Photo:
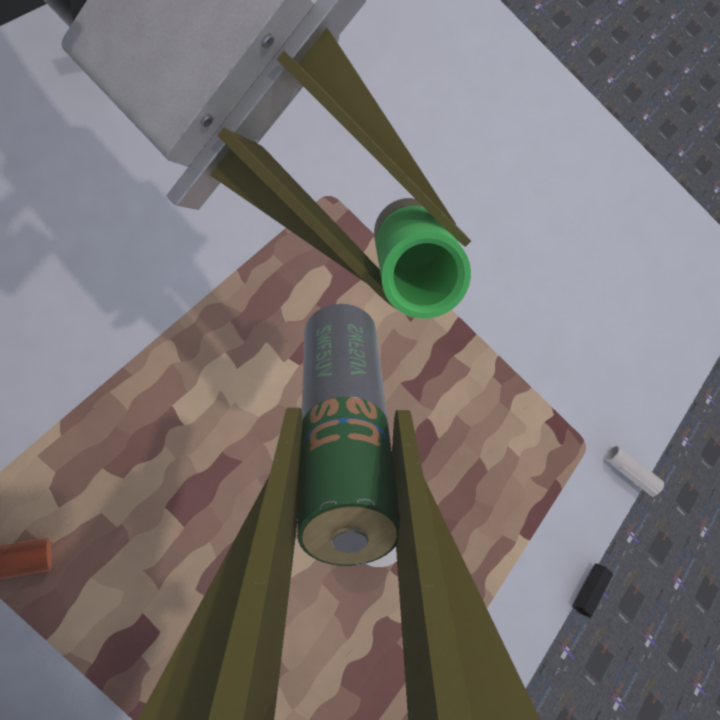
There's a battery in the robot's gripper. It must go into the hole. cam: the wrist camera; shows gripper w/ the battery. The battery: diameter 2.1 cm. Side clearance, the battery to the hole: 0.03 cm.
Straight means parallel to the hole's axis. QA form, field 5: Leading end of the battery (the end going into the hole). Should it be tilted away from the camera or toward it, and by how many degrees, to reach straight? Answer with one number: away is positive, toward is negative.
15°
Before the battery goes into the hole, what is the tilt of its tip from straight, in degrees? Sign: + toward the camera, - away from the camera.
+15°
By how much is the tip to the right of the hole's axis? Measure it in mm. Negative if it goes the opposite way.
-29
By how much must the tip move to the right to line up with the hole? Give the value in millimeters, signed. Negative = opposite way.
29
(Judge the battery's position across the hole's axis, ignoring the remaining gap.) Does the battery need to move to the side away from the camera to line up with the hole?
No
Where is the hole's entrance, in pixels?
(426, 276)
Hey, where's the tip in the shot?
(340, 333)
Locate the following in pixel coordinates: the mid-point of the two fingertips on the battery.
(348, 433)
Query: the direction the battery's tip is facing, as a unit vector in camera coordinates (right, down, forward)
[-0.05, -0.62, 0.78]
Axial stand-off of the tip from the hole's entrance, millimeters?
29 mm
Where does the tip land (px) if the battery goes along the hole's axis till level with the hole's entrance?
(341, 302)
